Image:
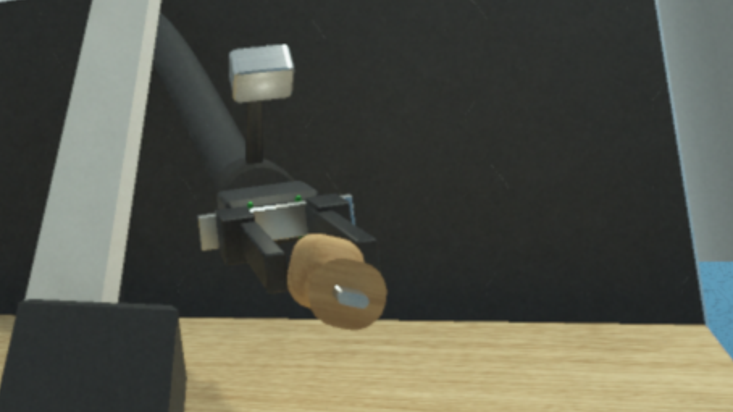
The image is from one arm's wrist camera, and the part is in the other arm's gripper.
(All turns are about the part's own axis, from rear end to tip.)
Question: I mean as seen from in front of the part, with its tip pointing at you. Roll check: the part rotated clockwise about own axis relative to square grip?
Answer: Yes
